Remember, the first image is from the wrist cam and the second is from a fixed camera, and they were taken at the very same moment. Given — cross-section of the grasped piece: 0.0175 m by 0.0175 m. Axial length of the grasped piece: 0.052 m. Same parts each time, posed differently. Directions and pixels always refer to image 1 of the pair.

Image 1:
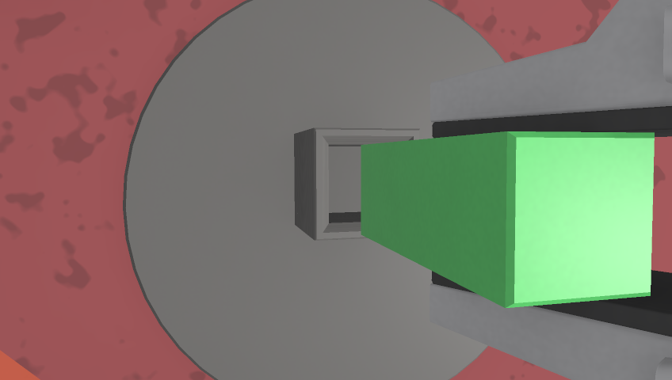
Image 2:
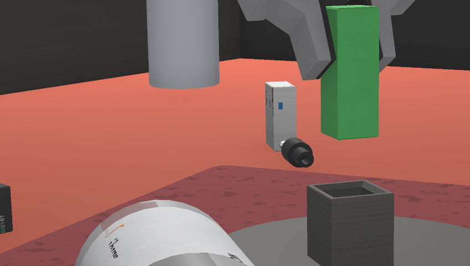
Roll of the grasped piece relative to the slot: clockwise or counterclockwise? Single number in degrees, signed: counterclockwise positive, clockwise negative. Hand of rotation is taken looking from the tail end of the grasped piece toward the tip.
0.0
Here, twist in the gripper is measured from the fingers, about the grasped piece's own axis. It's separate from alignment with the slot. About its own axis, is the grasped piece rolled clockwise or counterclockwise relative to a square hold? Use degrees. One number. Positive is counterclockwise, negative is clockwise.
0.0
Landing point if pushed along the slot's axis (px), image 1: (368, 183)

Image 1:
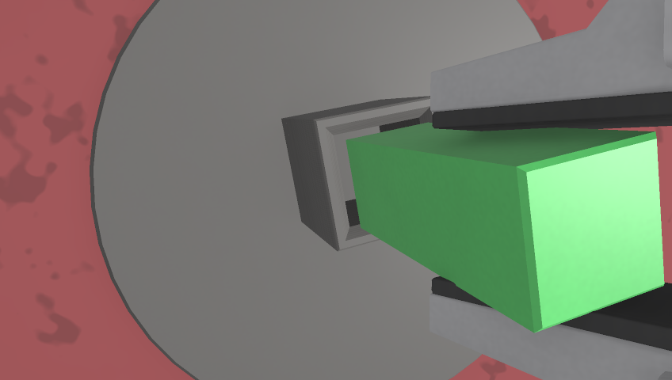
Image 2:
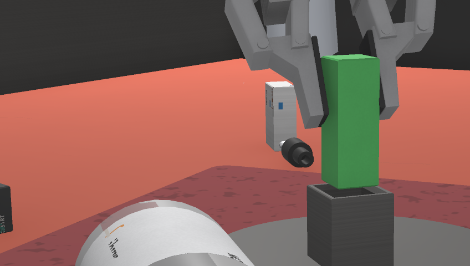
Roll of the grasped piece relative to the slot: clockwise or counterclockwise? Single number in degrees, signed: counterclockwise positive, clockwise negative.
0.0
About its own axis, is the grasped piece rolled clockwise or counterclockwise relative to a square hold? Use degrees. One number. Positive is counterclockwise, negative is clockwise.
11.7
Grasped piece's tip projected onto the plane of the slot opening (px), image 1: (388, 173)

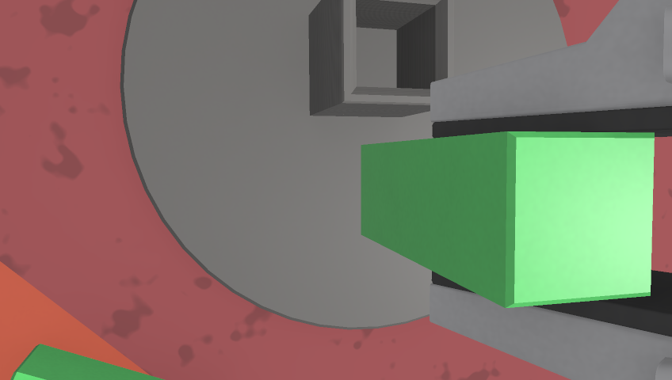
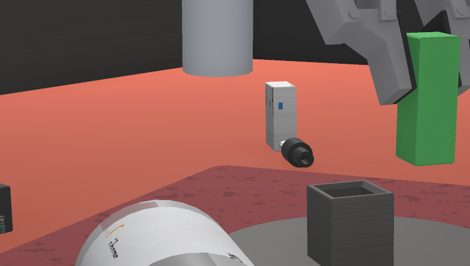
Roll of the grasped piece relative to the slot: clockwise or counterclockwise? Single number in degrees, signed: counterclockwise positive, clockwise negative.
-0.1
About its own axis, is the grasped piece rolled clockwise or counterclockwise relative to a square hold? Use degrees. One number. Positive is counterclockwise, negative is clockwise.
0.0
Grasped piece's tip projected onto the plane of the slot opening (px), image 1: (383, 186)

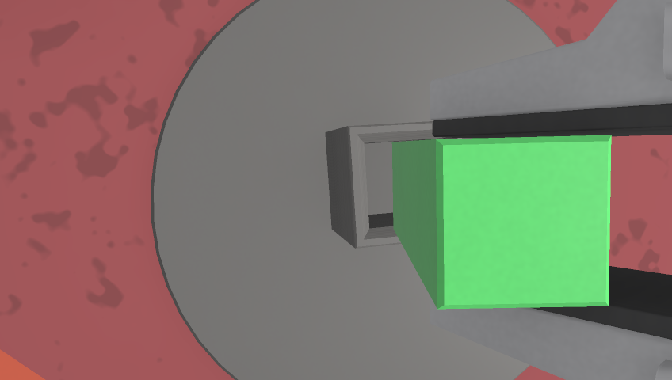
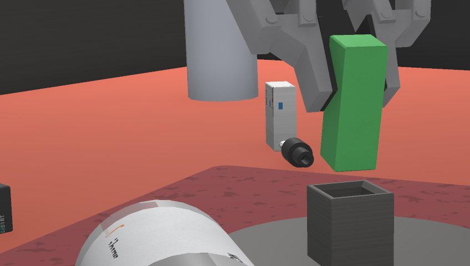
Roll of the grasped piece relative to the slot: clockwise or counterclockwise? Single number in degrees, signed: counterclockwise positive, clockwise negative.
-2.4
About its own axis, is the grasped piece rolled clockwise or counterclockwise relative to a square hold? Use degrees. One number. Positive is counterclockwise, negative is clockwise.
1.1
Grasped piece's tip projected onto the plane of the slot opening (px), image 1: (418, 181)
